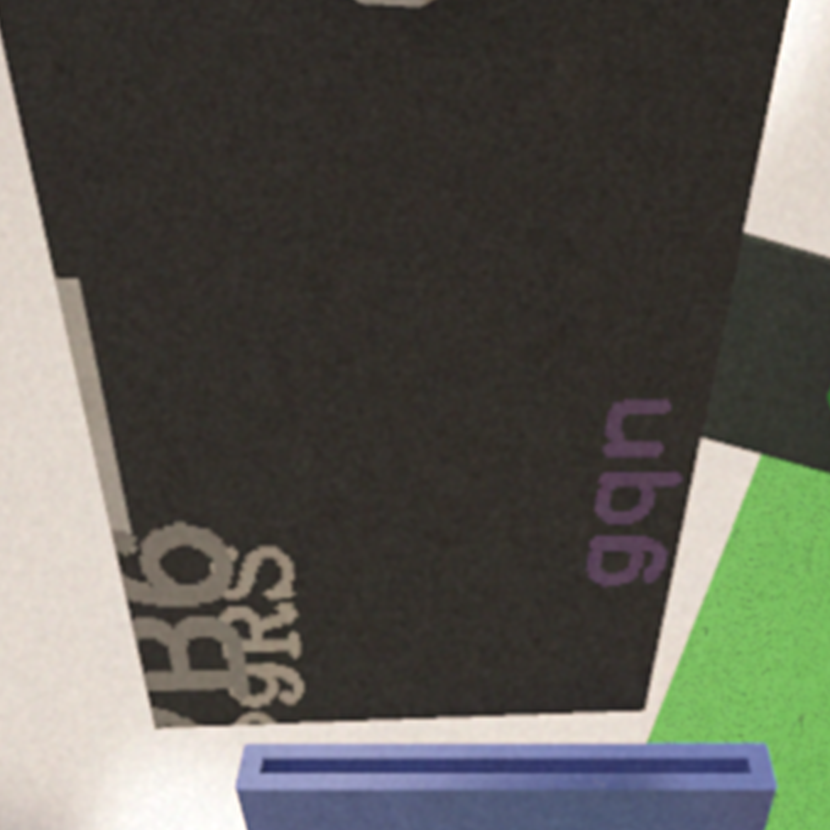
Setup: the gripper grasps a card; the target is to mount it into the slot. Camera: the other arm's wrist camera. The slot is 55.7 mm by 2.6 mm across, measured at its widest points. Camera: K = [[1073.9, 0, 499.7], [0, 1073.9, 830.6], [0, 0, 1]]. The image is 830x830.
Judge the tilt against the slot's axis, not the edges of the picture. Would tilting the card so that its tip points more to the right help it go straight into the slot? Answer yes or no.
yes

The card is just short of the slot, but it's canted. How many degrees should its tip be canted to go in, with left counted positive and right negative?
-3.6°

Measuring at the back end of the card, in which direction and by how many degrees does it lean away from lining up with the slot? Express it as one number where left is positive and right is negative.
-3.6°

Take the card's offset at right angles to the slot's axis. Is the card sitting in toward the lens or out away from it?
out

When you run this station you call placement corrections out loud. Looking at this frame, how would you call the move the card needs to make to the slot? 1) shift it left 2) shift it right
2

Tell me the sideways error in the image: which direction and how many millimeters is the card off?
Left, 11 mm

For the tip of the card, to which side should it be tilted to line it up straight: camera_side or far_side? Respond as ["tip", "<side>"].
["tip", "far_side"]

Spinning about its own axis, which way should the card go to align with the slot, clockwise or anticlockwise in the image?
It should go clockwise.
